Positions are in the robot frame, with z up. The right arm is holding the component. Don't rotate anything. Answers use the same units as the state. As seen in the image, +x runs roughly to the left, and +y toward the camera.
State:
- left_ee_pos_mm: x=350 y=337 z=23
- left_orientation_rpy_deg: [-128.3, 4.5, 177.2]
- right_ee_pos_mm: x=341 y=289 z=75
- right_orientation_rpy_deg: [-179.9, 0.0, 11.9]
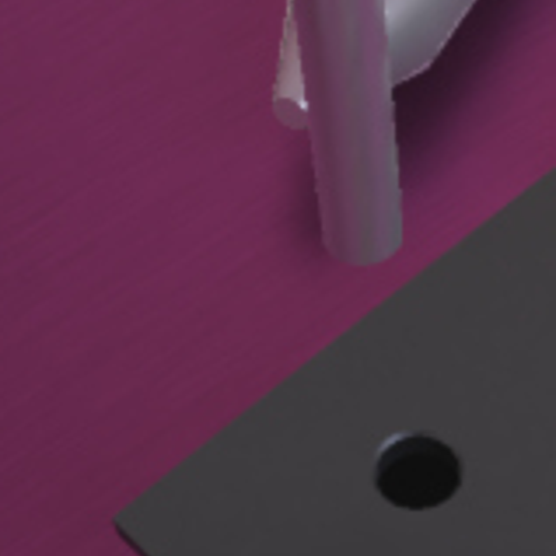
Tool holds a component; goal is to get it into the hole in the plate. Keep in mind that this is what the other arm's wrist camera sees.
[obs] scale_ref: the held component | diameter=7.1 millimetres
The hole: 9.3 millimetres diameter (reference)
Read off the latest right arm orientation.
[-179.9, 0.0, 11.9]

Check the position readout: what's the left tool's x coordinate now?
350

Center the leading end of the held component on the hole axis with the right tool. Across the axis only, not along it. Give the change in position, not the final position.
x=-3 y=0 z=0
